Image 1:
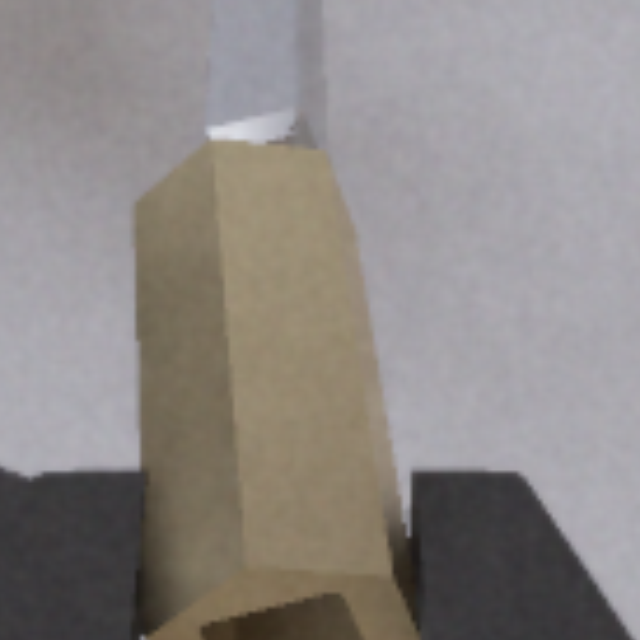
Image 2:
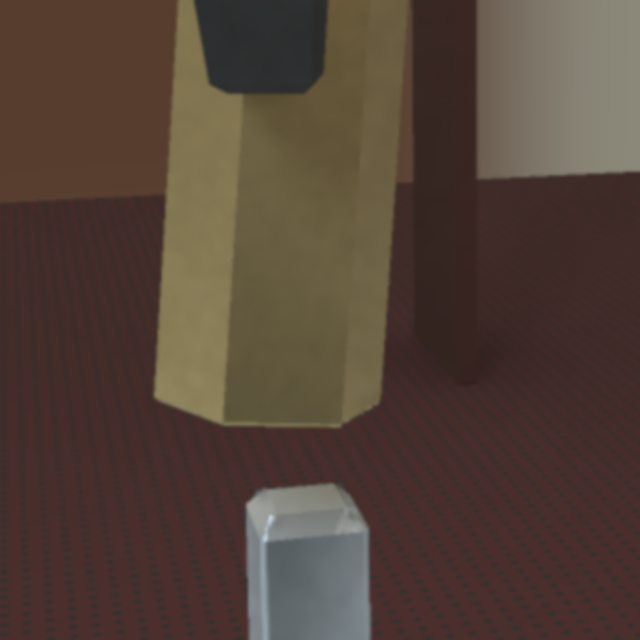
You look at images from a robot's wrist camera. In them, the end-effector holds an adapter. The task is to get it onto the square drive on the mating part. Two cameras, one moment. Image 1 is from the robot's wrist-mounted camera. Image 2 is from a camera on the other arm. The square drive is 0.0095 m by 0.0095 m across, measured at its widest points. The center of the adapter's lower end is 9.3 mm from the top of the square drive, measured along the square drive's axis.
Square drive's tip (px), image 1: (267, 169)
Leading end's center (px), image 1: (245, 213)
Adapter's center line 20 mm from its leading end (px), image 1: (264, 401)
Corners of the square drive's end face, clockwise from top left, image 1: (213, 147), (295, 126), (320, 190), (240, 210)
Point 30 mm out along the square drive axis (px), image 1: (265, 422)
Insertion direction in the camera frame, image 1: [0.00, -0.51, 0.86]
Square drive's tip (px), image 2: (305, 498)
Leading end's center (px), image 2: (268, 402)
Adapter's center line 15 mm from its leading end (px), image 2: (279, 230)
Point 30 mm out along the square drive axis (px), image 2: (300, 163)
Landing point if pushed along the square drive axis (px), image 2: (270, 505)
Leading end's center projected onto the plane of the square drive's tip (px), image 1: (247, 144)

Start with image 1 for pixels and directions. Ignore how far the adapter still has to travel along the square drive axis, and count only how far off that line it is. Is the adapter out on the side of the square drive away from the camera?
No

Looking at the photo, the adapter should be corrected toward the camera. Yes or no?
No

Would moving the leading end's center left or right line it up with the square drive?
Right

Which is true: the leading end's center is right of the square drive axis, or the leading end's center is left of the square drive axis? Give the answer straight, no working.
Left

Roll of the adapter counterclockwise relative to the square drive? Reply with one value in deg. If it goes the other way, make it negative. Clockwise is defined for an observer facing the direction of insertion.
-1

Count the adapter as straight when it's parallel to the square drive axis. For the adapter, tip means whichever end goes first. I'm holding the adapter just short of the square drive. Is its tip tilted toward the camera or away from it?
Toward the camera.

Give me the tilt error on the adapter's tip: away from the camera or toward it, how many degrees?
Toward the camera, 4°

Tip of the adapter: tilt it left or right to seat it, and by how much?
Right by 5°

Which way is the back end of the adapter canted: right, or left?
It's canted right.
